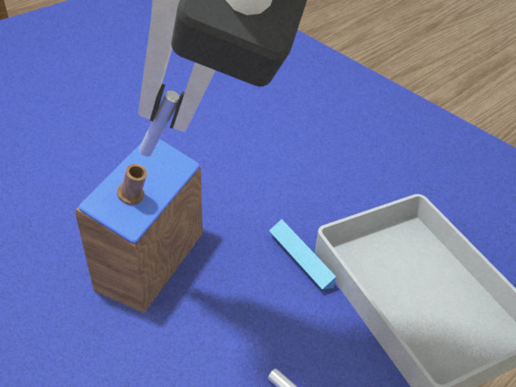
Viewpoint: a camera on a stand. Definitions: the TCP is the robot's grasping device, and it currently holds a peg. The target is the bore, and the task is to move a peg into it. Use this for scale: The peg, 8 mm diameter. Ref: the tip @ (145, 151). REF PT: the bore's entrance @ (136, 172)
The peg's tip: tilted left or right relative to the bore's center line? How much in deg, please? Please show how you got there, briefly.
Tip at (145, 151)
30 mm back along its center line: (162, 117)
If it were straight, that would be at (156, 115)
The difference has a component of 6.7 px right
At about 1.92 px/mm, that's 6.7 / 1.92 = 3.5 mm
Its rear end leans asin(3.5 / 30) = 7° that way, so its tip points left
Answer: 7° left
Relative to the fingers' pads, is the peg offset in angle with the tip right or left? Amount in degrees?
7° left
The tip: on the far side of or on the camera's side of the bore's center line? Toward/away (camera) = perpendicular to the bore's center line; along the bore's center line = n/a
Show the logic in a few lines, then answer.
Tip at (145, 151), bore at (136, 172)
Gap along the axis ≈ 16.5 mm
Pushed straight in, it lands at (139, 169)
Its miss has a component of 3.0 px away from the camera
Scale that way ≈ 1.3 px/mm
Offset = 3.0 / 1.3 = 2.3 mm
Answer: Far side
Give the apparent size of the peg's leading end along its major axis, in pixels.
11
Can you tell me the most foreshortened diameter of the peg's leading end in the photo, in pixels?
8
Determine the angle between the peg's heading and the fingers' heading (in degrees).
7
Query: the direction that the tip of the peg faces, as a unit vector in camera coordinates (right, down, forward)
[-0.44, 0.56, 0.70]
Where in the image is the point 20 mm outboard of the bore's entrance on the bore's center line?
(143, 150)
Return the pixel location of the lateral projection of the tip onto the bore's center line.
(141, 153)
